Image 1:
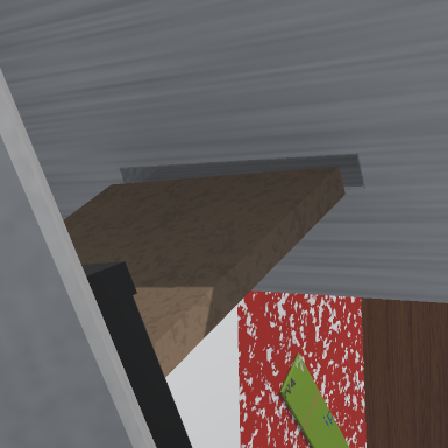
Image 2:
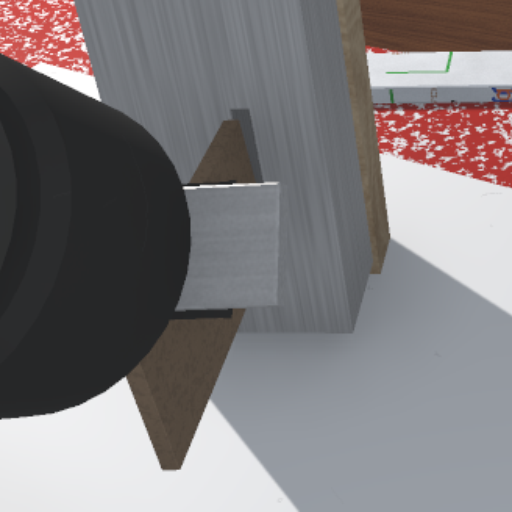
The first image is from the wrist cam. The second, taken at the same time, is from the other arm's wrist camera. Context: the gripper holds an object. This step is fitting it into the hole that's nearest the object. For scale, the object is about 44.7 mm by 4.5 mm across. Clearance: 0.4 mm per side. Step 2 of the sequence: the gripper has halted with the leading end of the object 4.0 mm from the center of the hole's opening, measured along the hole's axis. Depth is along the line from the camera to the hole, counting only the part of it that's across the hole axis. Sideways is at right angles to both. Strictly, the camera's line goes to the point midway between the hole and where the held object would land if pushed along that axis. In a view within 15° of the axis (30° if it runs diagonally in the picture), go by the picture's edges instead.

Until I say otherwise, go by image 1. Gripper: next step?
Roll the object 2.7° clockwise, as seen from its tail end. Then push it straight in.
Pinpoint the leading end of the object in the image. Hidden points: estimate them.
x=215, y=188
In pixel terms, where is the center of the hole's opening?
x=227, y=177
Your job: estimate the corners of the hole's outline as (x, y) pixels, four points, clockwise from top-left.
x=118, y=169, x=356, y=155, x=362, y=187, x=126, y=194
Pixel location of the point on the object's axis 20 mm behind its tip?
x=146, y=246
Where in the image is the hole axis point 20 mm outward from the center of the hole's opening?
x=164, y=235
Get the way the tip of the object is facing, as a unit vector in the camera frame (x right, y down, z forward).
[0.65, -0.51, 0.57]
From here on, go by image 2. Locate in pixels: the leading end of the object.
x=249, y=184
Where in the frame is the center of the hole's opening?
x=252, y=176
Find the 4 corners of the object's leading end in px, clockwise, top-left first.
x=223, y=119, x=239, y=119, x=272, y=243, x=258, y=244
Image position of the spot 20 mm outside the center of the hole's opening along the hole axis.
x=233, y=216
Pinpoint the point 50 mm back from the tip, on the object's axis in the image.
x=193, y=302
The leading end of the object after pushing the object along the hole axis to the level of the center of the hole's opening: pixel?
x=252, y=176
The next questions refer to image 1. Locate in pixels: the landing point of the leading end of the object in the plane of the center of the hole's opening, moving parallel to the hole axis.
x=227, y=177
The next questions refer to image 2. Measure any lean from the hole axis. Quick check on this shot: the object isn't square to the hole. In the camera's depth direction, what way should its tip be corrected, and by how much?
Away from the camera, 2.0°
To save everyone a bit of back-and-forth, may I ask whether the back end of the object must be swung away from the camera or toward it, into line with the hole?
Toward
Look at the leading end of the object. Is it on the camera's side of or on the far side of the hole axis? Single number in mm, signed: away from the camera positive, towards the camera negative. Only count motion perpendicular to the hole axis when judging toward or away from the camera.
0.0
